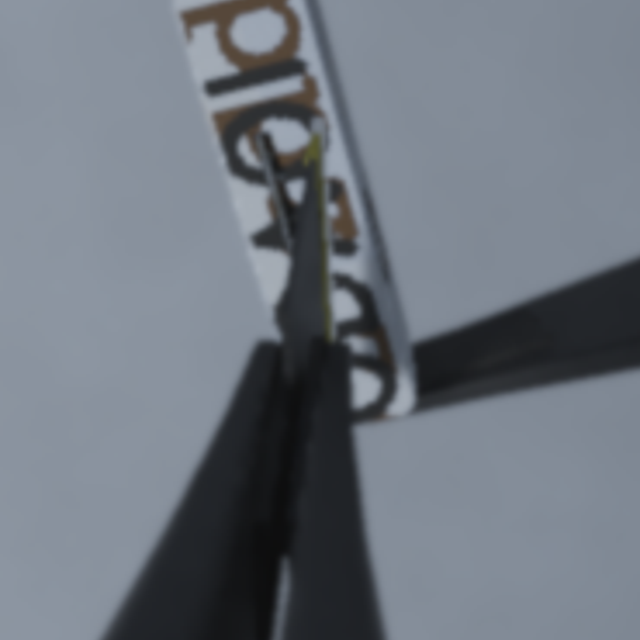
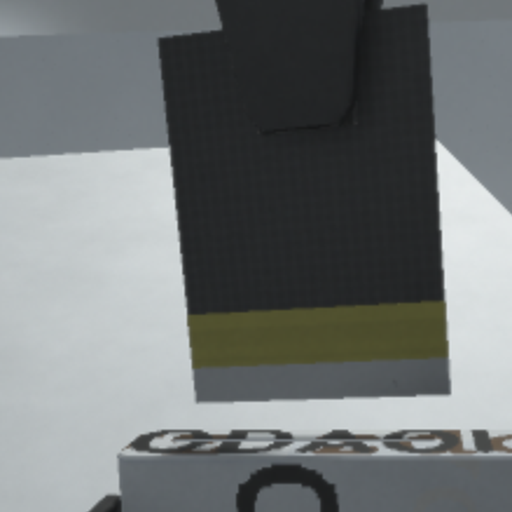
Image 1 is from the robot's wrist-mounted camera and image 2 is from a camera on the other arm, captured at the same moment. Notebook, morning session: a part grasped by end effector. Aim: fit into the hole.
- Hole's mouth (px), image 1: (302, 268)
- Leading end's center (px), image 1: (326, 257)
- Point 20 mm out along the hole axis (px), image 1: (295, 349)
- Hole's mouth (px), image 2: (302, 438)
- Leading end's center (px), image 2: (320, 398)
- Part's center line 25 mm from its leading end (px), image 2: (300, 166)
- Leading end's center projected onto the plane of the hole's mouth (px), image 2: (321, 446)
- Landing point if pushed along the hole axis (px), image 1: (327, 238)
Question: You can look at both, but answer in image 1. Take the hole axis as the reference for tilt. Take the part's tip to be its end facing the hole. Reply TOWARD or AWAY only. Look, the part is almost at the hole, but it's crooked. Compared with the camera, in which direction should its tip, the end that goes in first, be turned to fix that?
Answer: AWAY
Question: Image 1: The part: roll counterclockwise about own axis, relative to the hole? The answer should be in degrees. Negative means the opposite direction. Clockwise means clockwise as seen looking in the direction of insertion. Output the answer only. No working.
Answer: -12
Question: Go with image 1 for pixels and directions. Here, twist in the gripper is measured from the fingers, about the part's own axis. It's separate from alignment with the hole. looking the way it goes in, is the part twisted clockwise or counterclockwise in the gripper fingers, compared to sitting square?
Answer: counterclockwise
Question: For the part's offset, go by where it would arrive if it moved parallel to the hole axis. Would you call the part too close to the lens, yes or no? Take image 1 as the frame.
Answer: Yes
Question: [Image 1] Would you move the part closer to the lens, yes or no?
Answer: No
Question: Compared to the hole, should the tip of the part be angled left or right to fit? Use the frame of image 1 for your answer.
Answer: Left.
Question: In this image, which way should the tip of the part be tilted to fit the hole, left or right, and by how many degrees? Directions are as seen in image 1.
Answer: Left, 2 degrees
